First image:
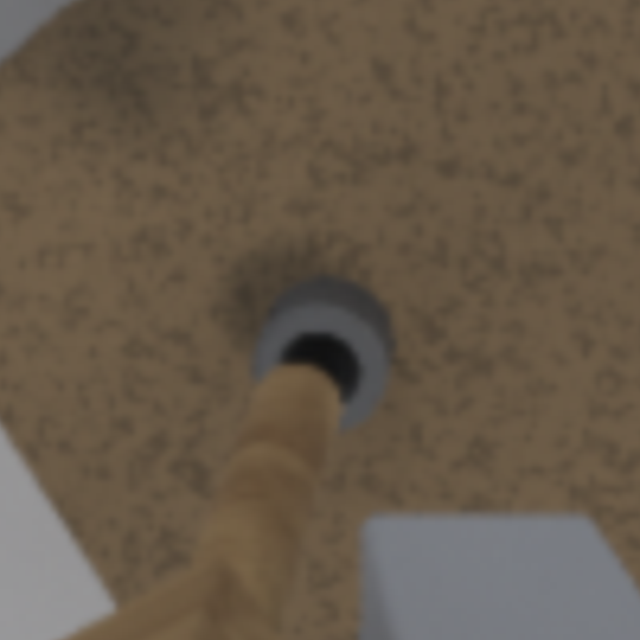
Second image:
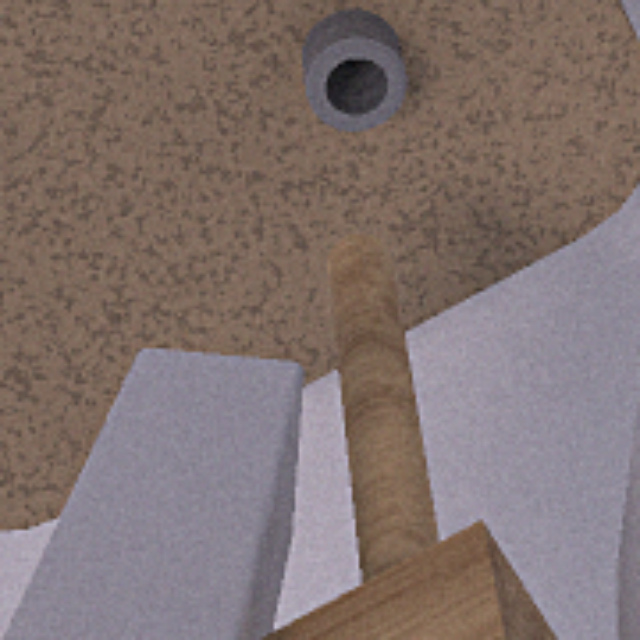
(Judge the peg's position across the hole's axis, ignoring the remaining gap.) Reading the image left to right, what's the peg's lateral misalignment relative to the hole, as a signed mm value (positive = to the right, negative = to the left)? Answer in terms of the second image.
-1.6 mm
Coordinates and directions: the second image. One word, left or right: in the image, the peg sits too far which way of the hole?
left
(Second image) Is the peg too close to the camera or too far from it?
Too far
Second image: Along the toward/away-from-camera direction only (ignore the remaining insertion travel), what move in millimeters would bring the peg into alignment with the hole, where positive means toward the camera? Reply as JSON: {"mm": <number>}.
{"mm": 4.2}
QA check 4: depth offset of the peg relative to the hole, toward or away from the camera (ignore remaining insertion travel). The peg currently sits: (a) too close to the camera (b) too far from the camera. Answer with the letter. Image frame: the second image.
b
